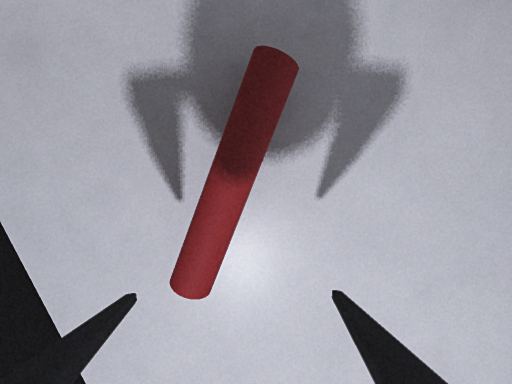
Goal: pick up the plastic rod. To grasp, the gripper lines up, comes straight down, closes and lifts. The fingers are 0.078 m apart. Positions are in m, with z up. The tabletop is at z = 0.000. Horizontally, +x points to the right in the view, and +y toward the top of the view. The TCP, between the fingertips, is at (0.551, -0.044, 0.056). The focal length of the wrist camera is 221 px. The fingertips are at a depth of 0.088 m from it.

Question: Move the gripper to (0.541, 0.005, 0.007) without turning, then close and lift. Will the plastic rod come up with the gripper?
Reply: Yes.
